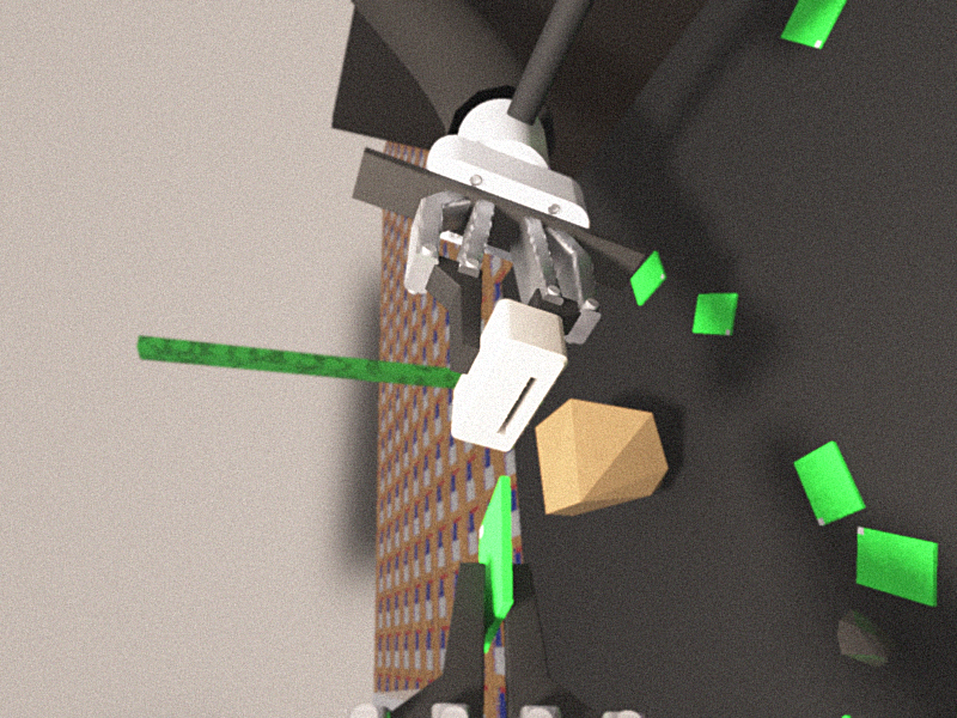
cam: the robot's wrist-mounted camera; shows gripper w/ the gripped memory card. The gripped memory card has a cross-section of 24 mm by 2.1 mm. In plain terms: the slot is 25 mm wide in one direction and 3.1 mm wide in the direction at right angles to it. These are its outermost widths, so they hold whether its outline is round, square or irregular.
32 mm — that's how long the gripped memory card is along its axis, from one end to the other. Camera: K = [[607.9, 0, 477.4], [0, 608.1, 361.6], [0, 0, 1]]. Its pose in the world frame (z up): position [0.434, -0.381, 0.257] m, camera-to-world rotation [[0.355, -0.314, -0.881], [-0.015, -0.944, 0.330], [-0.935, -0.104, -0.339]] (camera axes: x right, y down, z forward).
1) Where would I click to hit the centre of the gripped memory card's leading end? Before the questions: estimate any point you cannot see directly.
(494, 504)
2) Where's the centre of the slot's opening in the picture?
(518, 408)
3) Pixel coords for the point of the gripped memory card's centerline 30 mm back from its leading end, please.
(494, 620)
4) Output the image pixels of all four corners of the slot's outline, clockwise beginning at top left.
(531, 377), (541, 380), (506, 436), (496, 434)
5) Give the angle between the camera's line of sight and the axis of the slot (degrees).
46.0°
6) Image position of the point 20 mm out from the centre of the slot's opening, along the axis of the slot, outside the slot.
(520, 463)
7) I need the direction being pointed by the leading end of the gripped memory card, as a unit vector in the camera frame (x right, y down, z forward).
[0.02, -0.66, 0.75]
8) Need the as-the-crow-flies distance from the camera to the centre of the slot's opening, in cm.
17.5 cm
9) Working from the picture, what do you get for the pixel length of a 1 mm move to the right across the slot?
3.5
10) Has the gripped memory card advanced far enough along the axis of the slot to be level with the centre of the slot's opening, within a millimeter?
No
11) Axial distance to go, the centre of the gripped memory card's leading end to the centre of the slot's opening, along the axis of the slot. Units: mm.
29.9 mm
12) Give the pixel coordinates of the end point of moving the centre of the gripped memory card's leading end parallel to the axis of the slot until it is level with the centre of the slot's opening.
(494, 418)
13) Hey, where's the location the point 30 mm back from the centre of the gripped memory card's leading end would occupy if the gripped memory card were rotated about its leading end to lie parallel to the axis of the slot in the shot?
(494, 620)
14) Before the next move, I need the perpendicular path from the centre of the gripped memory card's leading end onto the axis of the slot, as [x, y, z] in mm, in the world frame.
[6.0, 1.9, -4.9]
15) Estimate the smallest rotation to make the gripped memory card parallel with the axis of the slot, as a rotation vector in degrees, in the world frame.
[0, 0, 0]
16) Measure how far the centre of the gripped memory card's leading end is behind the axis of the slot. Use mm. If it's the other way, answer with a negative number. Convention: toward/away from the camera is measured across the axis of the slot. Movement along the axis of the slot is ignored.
4.0
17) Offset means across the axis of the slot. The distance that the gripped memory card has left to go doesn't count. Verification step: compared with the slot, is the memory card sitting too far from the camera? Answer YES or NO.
YES
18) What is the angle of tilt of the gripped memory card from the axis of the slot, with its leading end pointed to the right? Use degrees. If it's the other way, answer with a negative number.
0.0
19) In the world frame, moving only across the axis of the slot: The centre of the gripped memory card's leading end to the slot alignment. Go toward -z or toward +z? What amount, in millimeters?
-z, 4.9 mm
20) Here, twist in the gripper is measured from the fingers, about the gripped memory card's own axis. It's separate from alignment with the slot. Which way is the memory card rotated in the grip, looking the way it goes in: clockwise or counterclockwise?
clockwise
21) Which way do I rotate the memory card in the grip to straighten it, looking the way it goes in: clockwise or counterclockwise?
counterclockwise
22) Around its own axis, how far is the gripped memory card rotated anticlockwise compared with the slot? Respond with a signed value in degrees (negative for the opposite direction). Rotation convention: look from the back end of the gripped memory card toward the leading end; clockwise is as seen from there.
8.9
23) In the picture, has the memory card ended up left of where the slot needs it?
Yes
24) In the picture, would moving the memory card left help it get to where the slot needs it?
No
